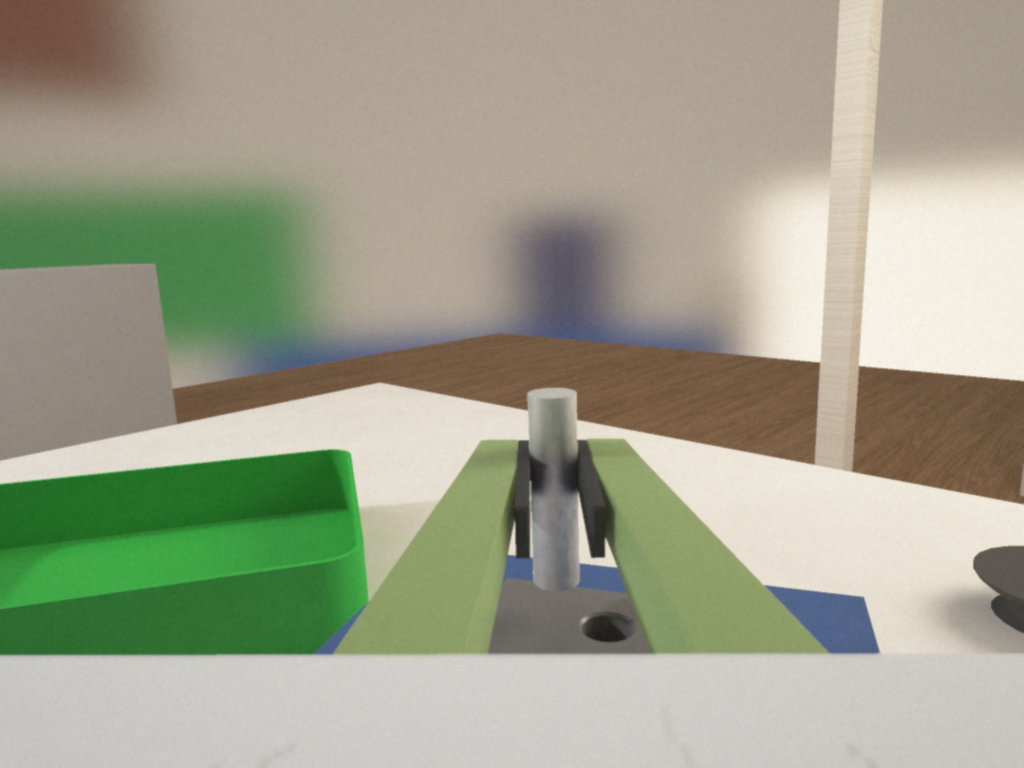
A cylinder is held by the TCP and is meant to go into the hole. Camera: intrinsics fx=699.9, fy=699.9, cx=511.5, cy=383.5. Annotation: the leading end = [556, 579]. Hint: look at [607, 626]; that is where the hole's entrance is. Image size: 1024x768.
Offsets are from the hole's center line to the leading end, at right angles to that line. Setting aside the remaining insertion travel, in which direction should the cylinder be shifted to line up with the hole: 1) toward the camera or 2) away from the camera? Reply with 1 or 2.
1
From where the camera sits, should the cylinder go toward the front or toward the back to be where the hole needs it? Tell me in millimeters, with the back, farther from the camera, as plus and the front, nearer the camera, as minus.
-5.3 mm
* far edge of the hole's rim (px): [606, 613]
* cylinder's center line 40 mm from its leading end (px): [551, 394]
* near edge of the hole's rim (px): [608, 640]
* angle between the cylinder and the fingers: 90.1°
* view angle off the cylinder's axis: 62.7°
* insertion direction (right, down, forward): [0.04, 0.98, 0.20]
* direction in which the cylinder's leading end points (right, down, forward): [0.04, 0.98, 0.20]
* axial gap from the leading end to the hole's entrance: 7.4 mm
